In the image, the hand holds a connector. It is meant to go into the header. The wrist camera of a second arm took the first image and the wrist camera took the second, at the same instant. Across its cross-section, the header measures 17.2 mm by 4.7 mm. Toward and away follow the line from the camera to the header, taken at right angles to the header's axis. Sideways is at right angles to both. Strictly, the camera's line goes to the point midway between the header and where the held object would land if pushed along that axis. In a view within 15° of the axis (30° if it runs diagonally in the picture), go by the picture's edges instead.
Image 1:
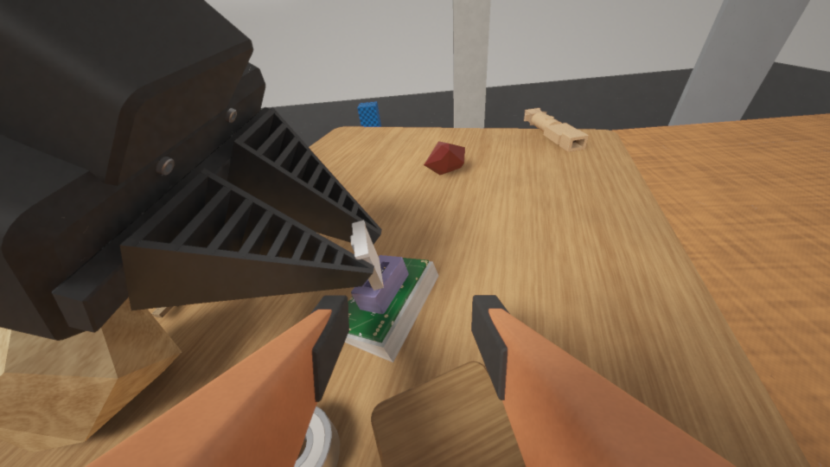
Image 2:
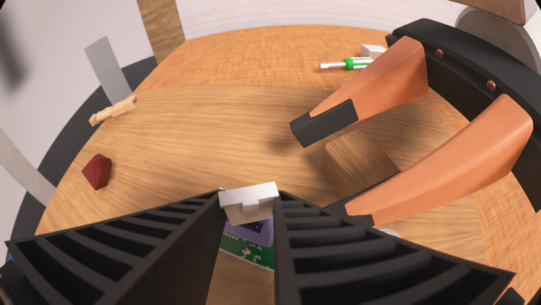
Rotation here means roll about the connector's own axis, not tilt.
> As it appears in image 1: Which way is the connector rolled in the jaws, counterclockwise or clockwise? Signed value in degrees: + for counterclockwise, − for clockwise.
15
